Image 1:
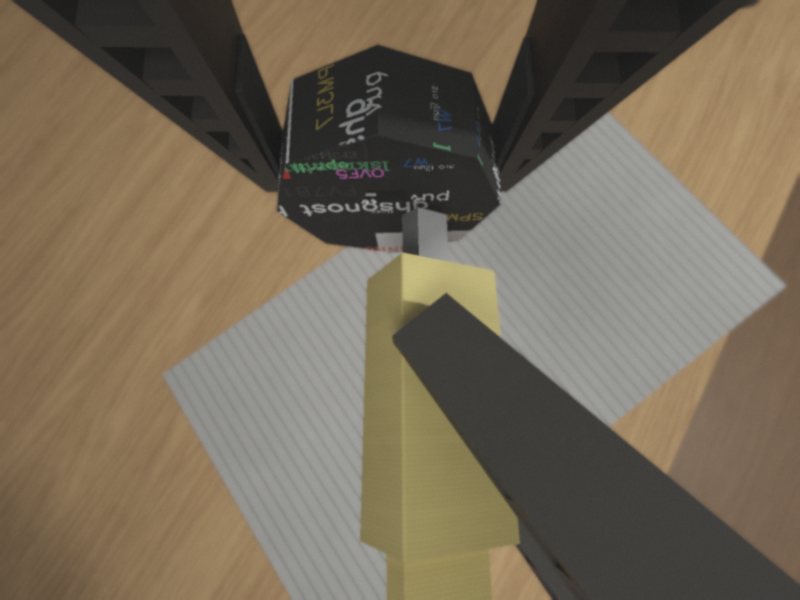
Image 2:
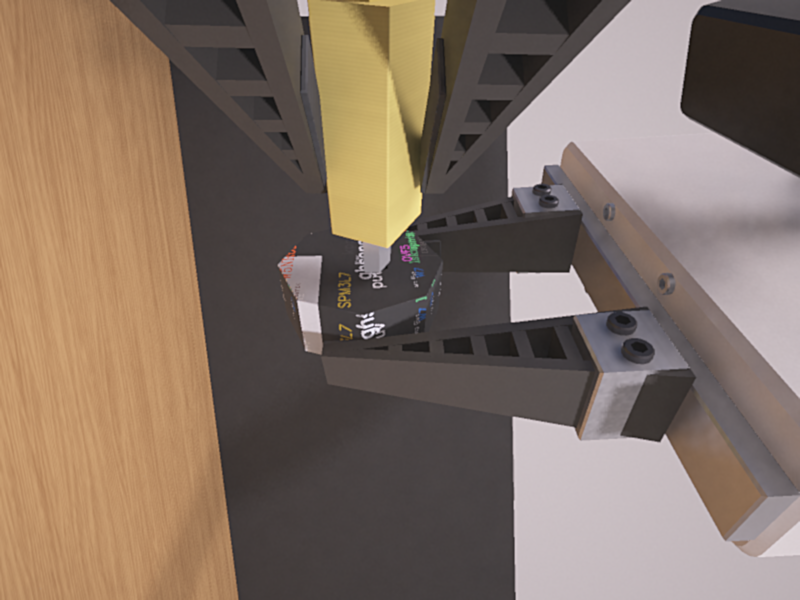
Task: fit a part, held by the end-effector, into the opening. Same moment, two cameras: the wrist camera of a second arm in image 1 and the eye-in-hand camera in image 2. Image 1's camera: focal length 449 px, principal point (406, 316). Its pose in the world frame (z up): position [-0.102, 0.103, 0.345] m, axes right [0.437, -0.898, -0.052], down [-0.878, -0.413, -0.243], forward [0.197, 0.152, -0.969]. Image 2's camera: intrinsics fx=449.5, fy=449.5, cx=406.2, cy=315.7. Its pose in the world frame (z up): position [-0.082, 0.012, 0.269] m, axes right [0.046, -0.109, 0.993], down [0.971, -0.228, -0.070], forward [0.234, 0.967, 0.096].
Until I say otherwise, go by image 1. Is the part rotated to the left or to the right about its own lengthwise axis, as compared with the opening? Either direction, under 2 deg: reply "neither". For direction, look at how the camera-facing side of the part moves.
Right
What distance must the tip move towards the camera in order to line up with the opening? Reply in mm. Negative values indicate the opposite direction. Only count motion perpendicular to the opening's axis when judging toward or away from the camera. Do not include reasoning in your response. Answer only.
+0.2
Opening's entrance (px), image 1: (386, 196)
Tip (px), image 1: (427, 215)
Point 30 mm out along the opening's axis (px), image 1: (388, 364)
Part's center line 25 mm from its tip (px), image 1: (431, 355)
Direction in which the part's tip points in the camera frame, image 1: [-0.02, -0.96, 0.27]
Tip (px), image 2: (378, 265)
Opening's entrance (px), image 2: (378, 261)
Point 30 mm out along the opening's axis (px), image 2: (377, 143)
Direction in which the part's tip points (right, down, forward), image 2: [-0.03, 0.76, 0.65]
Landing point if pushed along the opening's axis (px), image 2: (378, 277)
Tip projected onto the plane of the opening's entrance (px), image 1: (426, 196)
